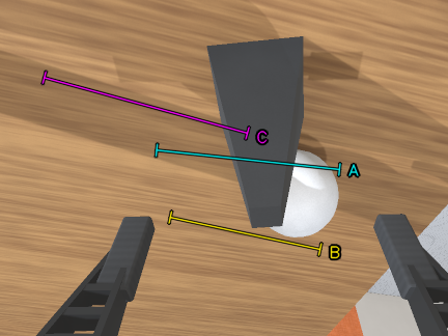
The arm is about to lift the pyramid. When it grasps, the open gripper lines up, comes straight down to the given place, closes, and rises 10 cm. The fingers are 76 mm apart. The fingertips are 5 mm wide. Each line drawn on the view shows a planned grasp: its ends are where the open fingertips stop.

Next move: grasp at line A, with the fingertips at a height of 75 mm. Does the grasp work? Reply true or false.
true
